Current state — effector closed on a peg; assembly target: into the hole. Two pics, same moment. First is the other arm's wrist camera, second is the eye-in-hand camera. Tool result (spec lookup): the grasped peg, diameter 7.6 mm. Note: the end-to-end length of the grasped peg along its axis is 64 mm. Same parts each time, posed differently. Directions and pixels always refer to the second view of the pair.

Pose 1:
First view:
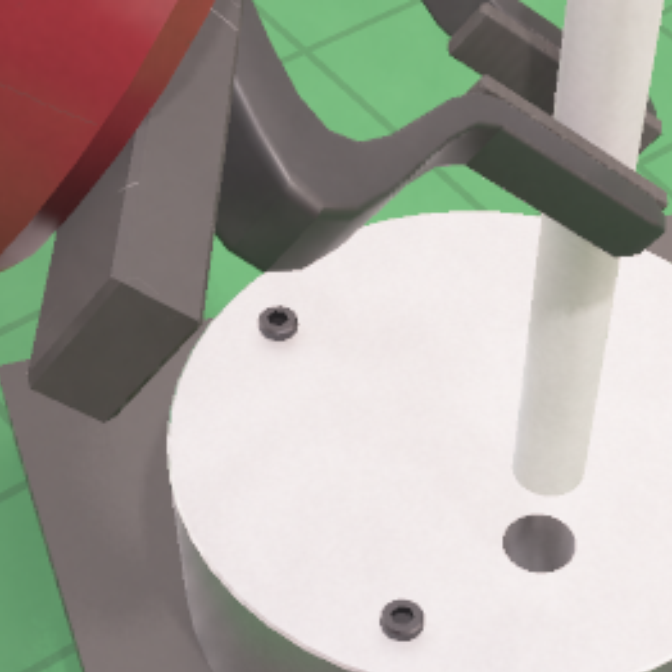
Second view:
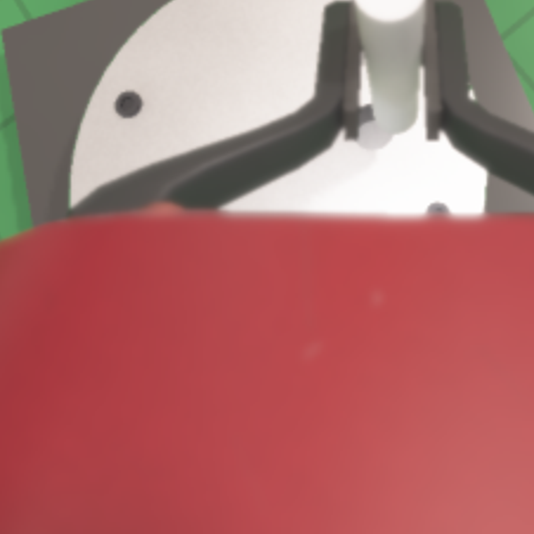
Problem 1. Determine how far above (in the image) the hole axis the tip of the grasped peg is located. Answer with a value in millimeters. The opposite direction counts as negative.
-0.5
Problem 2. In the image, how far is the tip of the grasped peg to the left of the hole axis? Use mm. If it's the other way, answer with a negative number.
-4.2
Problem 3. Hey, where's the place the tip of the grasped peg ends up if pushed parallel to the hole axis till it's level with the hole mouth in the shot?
[395, 129]

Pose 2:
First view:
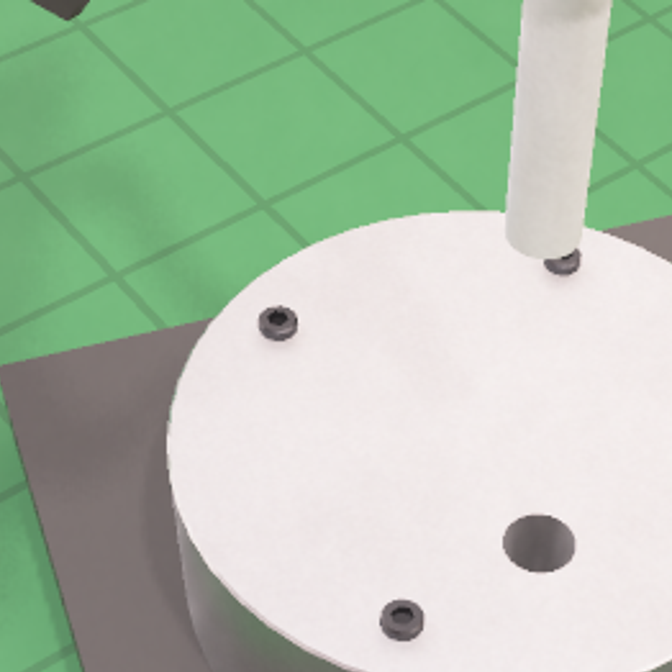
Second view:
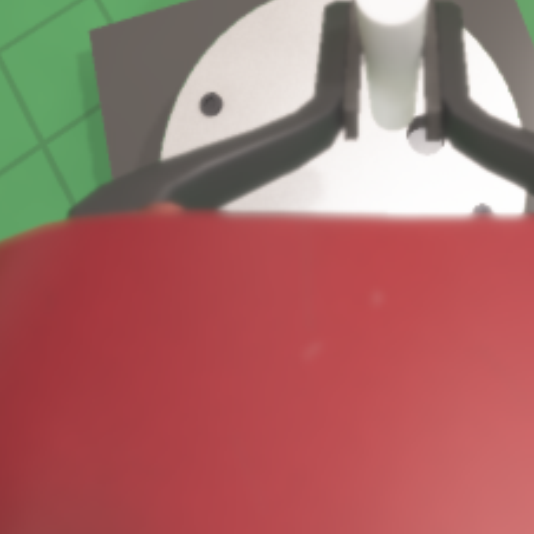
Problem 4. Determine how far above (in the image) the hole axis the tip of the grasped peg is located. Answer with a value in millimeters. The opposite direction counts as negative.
-2.3
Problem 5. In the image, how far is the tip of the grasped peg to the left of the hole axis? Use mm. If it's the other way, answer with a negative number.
7.0
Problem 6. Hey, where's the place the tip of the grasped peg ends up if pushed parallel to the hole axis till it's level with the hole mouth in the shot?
[392, 145]

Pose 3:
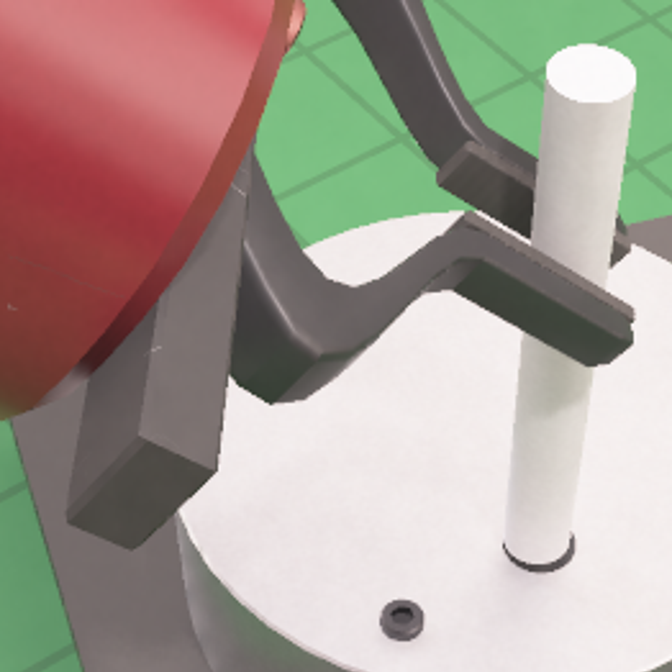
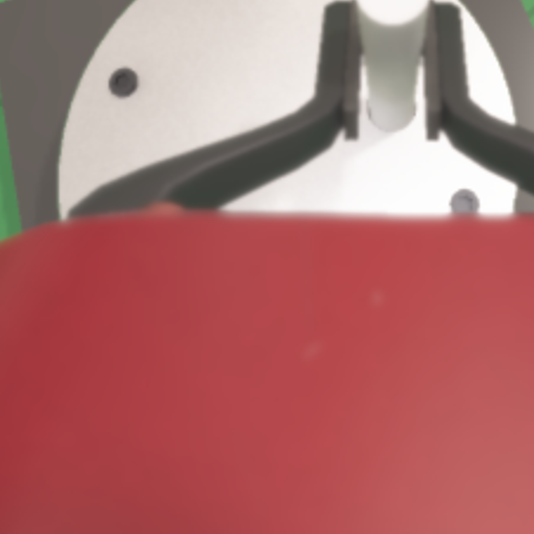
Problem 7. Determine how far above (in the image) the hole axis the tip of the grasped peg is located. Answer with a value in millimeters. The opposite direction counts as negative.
-0.4
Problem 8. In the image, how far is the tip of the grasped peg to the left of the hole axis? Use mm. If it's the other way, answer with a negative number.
0.0
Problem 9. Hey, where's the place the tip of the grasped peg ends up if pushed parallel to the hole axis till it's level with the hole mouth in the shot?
[392, 109]
